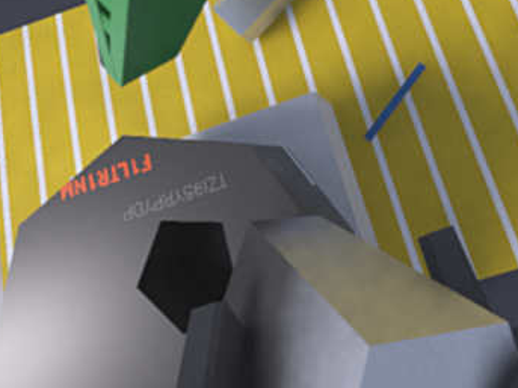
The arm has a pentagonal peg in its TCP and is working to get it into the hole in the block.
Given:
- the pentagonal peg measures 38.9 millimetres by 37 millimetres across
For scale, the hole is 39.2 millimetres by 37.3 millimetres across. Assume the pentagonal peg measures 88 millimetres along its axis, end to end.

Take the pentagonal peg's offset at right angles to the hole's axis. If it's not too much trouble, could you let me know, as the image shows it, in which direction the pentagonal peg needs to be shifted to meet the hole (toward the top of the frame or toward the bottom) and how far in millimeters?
Toward the bottom of the frame, 4 mm

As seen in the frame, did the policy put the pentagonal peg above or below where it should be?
Above

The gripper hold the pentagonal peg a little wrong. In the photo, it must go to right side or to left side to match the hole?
Left side

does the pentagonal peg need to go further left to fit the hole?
yes

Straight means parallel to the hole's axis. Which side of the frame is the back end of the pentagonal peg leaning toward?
Right

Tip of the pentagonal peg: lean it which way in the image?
Right

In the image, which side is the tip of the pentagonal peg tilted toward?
Left

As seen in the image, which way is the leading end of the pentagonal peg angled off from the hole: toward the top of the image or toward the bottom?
top

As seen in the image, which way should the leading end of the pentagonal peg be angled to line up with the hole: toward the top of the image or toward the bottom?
bottom
